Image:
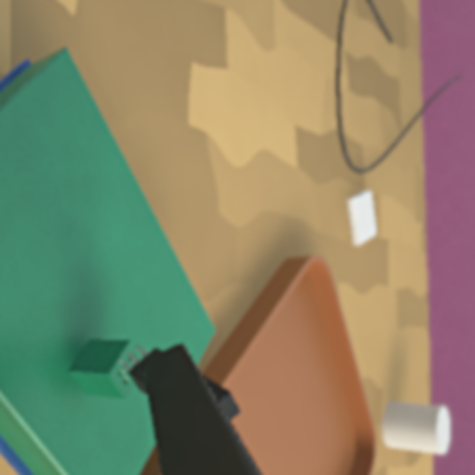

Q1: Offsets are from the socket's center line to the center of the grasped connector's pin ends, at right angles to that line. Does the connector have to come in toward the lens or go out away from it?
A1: out

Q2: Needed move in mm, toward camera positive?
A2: -3 mm

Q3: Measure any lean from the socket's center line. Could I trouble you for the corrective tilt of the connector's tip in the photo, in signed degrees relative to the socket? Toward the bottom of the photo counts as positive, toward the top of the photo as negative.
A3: +20°

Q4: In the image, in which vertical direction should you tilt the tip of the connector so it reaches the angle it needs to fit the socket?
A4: Down

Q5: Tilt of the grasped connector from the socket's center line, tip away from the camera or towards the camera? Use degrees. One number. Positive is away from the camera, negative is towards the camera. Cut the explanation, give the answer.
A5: 16

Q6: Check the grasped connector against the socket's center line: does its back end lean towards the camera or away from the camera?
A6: Towards

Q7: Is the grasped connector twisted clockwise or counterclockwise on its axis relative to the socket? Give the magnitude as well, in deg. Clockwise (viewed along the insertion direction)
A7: Hard to tell from this view: somewhere between 22 deg clockwise and 10 deg counterclockwise. I'd look again from closer, or from another side.

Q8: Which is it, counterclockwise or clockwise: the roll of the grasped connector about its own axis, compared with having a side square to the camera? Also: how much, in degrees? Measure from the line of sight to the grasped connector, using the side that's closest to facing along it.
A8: Unclear from this view: somewhere between 23 deg clockwise and 9 deg counterclockwise. I'd look again from closer, or from another side.
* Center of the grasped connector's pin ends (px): [131, 357]
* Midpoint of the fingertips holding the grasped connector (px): [178, 376]
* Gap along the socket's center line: 3 mm
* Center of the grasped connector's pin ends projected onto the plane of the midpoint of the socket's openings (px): [121, 357]
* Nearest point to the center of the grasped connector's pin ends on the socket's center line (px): [138, 370]
